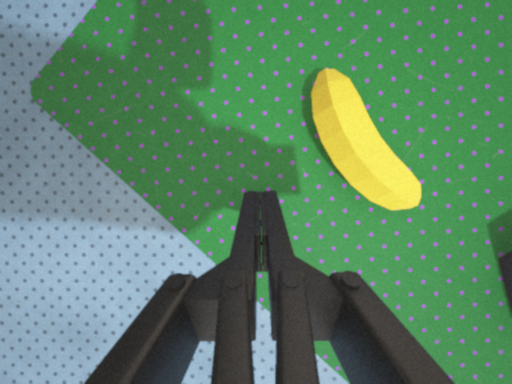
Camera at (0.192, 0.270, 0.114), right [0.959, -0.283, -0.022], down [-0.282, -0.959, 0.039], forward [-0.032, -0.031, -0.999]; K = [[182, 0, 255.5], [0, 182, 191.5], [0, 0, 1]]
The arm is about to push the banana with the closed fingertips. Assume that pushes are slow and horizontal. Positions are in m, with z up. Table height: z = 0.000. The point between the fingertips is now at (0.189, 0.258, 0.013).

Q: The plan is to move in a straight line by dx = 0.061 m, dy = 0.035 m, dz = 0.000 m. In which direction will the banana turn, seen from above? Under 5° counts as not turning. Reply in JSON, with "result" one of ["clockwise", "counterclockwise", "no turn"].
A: {"result": "clockwise"}

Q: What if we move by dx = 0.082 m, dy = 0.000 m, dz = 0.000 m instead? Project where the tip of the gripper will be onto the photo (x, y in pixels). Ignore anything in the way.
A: (407, 164)

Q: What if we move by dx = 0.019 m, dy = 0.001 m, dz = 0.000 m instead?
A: (292, 197)
